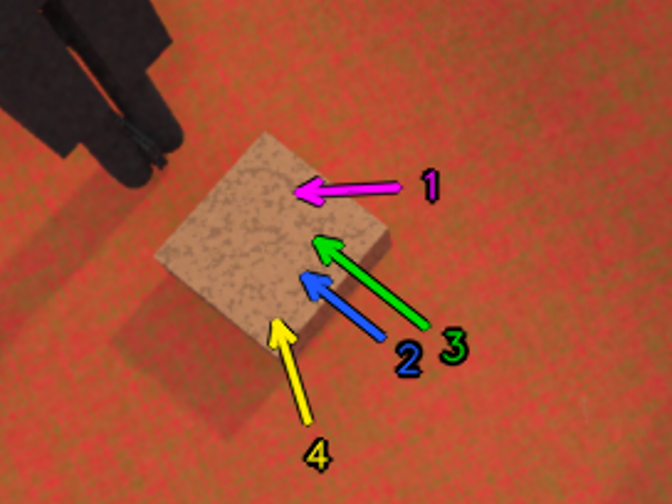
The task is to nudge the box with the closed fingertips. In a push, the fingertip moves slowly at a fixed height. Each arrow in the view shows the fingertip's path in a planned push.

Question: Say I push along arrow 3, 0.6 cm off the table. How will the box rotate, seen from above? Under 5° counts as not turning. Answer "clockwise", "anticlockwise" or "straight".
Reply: anticlockwise
